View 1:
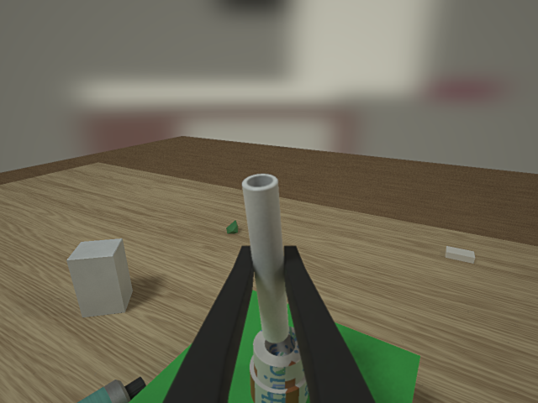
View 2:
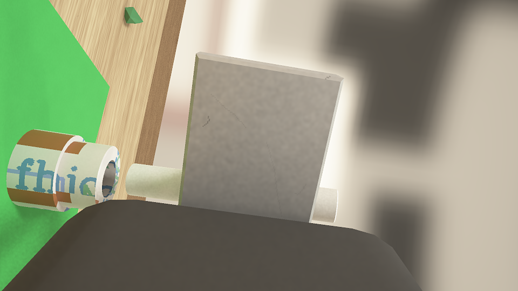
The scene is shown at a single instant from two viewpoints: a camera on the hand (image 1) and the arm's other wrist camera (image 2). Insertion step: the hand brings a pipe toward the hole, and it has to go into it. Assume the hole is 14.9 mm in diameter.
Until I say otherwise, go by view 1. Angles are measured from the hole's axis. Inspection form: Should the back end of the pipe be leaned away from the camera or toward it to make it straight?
The back end should be leaned 9° away from the camera.
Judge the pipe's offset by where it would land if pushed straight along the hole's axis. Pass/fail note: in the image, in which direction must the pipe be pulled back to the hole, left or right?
Right
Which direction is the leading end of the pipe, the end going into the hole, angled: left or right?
right
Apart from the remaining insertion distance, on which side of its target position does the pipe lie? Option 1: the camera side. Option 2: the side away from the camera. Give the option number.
1
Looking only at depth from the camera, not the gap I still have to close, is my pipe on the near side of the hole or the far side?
It's on the near side.
